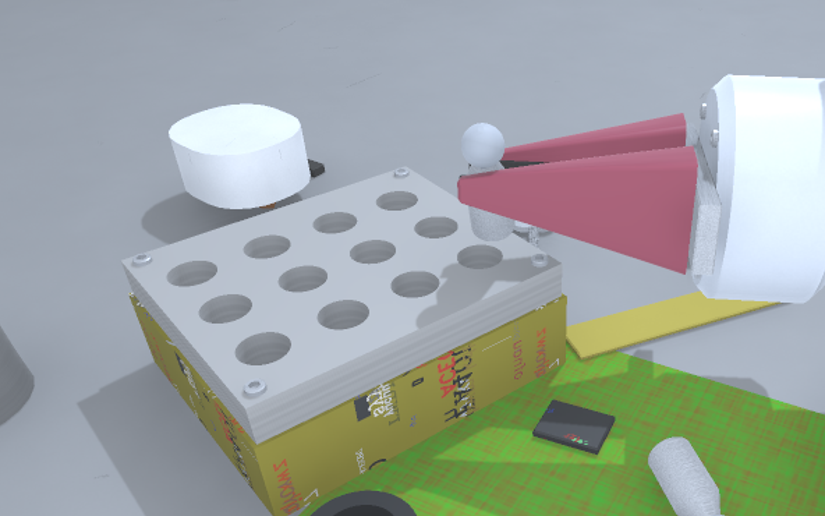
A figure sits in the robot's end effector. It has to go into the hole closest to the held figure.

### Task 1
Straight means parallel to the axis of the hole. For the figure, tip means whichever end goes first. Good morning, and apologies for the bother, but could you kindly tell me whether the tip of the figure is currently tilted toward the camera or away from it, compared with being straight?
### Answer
Away
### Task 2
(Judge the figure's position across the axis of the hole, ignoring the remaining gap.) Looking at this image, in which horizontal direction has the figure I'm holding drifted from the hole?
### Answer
To the right.
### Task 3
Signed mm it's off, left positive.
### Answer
-5.1 mm
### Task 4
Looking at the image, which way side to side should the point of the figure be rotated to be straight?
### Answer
Left
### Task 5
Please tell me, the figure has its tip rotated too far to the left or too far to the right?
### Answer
Too far to the right.
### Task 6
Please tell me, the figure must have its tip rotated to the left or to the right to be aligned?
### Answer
To the left.
